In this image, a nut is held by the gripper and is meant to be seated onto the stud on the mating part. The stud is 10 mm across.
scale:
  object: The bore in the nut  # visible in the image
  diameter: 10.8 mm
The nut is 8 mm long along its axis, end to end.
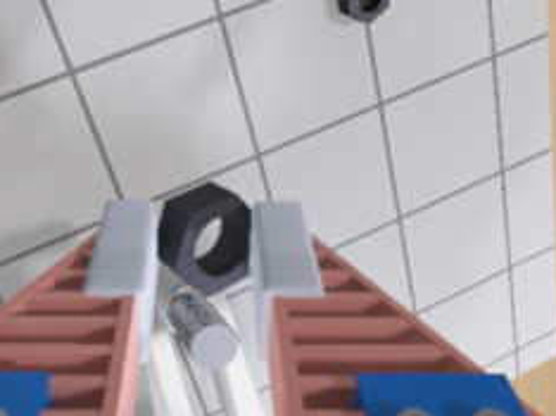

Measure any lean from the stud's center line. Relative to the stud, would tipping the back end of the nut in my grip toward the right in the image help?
No
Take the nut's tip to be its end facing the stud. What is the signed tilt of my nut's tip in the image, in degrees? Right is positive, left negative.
-17.3°
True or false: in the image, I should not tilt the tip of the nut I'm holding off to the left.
True
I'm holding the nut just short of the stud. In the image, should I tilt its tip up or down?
Down
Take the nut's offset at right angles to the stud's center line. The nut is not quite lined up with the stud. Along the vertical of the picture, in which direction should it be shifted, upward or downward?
Downward
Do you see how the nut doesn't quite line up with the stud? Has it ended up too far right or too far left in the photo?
It's ended up too far left.
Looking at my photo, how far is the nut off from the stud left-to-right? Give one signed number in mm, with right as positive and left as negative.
-5.0 mm
